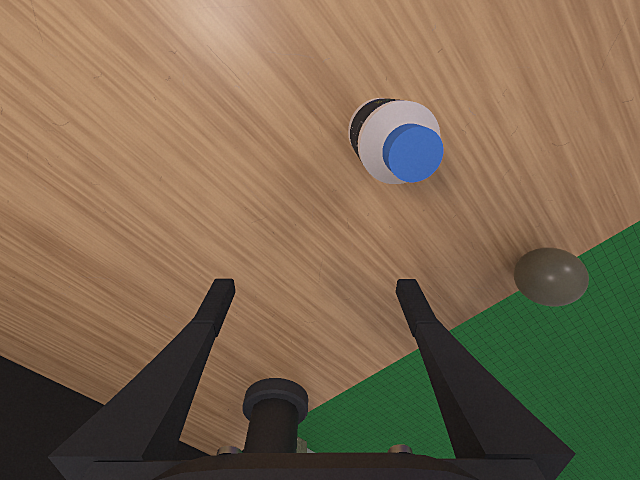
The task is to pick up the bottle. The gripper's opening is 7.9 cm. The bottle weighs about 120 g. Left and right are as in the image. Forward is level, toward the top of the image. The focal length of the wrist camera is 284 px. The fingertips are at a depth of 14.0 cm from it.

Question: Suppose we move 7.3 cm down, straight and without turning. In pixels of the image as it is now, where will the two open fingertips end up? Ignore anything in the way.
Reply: (260, 223) and (371, 224)

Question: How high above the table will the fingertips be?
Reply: 6.9 cm

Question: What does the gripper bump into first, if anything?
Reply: Nothing

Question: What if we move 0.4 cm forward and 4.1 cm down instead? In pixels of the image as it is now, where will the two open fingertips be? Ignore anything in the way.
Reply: (251, 239) and (380, 240)

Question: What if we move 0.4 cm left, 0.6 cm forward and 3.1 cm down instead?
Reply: (240, 244) and (377, 245)
